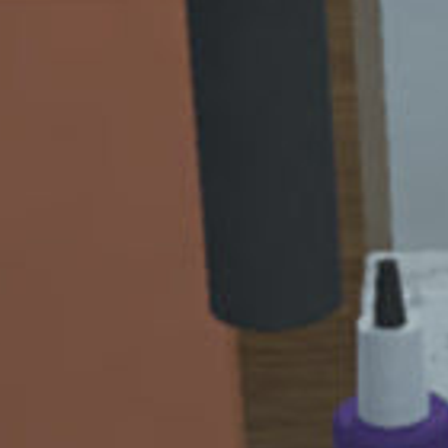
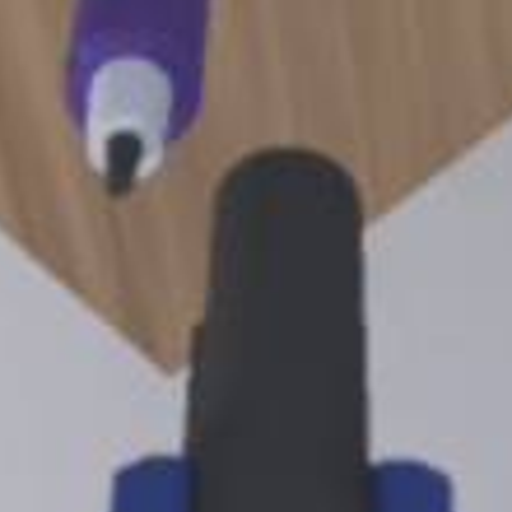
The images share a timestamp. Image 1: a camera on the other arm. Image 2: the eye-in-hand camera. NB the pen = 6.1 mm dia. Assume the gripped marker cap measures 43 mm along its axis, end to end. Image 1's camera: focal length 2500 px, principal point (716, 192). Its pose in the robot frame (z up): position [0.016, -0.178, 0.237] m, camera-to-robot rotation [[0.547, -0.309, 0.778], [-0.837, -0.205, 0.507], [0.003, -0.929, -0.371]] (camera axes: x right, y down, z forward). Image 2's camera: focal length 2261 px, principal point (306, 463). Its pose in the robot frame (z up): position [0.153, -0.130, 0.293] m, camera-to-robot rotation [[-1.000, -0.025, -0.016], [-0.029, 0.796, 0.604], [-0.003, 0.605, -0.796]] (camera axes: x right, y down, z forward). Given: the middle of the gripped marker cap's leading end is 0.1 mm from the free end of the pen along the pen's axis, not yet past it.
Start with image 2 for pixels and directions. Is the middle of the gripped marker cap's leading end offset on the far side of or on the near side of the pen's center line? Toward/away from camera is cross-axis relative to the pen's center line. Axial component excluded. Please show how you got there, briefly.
Image 2: leading end at (287, 210), pen at (119, 186)
Image 1: leading end at (276, 305), pen at (386, 262)
Let g be the gap along the axis, d the offset away from image 2's camera, and s the offset to the right in image 2
s ≈ 12.2 mm
In image 2 it looks -0.1 mm out along the axis: 0.51 g + 0.86 d - 0.06 s = -0.1
In image 1 it looks -3.1 mm out along the axis: 0.92 g + 0.28 d - 0.28 s = -3.1
Solving: g = 0.1 mm, d = 0.6 mm
So: Far side
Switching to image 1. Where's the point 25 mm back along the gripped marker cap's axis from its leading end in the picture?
(256, 12)
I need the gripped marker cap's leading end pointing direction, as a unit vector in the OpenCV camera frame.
[0.00, 0.93, 0.37]
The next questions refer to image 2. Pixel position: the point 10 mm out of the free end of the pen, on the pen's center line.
(109, 261)
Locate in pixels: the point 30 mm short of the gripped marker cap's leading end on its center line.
(282, 461)
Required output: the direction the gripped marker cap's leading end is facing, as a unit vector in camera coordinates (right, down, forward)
[0.00, -0.60, 0.80]
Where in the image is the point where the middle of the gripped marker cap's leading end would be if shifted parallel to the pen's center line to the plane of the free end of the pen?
(287, 208)
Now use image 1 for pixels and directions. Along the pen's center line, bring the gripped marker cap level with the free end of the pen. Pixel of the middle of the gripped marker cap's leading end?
(276, 307)
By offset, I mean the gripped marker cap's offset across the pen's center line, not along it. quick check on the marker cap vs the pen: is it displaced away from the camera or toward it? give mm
toward the camera, 7.9 mm
